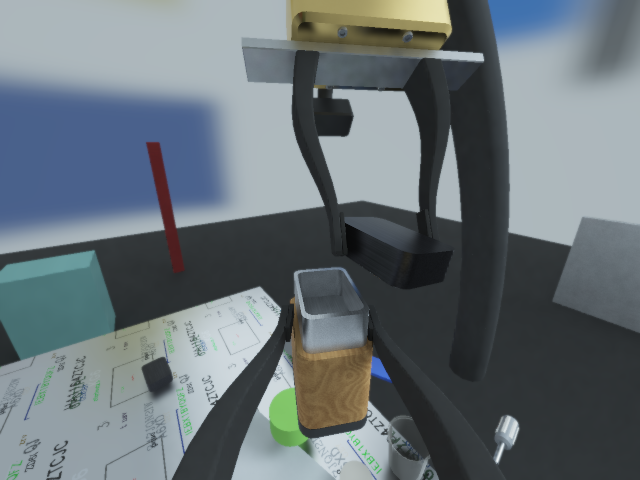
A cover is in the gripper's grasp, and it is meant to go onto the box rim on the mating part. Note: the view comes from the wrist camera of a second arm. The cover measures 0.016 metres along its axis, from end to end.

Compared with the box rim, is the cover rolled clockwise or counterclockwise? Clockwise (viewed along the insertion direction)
Counterclockwise

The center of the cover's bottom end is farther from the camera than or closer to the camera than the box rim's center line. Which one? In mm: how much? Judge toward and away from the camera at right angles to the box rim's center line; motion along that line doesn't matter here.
Farther, 8.3 mm

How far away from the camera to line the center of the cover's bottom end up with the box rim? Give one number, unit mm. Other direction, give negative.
-8.3

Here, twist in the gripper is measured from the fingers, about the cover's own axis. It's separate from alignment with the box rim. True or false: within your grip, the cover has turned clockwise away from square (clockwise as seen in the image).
False

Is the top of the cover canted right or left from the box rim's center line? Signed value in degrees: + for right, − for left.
9

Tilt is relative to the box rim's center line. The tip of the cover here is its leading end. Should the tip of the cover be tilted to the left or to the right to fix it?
The tip should be tilted to the right.

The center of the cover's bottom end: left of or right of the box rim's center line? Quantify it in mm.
Right, 28.2 mm

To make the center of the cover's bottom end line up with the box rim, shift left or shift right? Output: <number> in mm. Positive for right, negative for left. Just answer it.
-28.2

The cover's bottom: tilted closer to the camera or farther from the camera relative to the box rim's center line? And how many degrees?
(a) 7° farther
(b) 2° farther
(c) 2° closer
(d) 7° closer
c

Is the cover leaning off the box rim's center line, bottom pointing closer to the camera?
Yes
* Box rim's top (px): [327, 288]
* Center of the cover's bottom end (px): [383, 261]
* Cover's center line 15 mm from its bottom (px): [390, 233]
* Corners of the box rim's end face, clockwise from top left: [293, 270], [343, 266], [372, 312], [302, 320]
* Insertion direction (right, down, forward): [0.00, 0.94, 0.33]
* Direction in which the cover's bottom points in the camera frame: [-0.16, 0.94, 0.31]
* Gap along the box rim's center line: 13.9 mm
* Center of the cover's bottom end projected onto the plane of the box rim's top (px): [381, 284]
